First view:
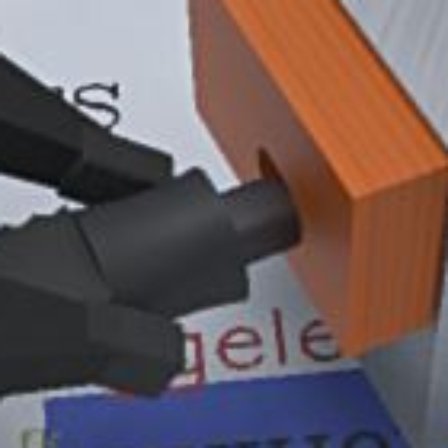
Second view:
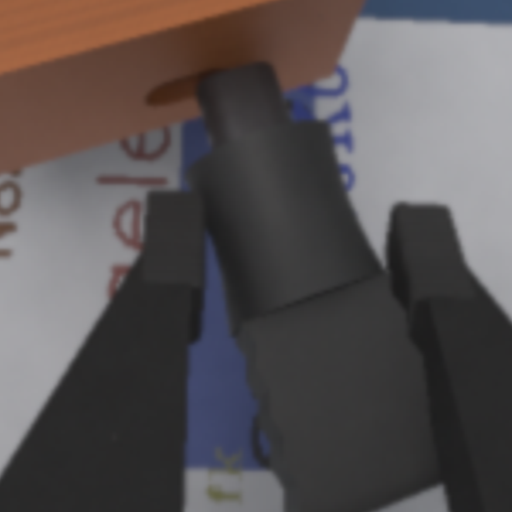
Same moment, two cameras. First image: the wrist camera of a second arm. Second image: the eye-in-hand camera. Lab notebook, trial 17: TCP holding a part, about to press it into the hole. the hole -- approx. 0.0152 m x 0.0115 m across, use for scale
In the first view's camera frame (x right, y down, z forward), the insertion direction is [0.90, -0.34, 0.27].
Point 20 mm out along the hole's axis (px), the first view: [171, 222]

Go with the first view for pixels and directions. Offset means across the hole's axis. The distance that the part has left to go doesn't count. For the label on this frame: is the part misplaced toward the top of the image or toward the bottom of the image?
Bottom

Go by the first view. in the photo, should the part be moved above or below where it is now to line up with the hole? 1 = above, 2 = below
1
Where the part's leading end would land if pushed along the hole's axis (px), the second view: [231, 71]
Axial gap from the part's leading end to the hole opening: 1.3 mm
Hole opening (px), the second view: [188, 87]
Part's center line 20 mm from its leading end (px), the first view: [180, 248]
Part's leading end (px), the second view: [233, 78]

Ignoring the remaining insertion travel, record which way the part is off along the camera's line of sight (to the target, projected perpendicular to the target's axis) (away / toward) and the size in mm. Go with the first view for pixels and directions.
Toward, 6.1 mm

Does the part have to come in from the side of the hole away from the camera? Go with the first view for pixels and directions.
No

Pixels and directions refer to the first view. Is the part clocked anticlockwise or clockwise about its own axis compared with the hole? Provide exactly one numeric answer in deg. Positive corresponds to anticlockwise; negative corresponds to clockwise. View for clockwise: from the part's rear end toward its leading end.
0
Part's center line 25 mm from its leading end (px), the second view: [284, 232]
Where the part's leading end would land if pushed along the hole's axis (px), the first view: [293, 207]
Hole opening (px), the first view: [275, 185]
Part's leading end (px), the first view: [286, 209]

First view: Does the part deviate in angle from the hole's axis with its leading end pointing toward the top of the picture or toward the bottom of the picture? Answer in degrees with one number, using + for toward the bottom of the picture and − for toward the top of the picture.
0
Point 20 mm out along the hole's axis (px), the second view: [225, 208]

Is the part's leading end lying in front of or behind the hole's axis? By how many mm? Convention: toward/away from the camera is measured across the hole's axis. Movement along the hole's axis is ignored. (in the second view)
0.7 mm in front
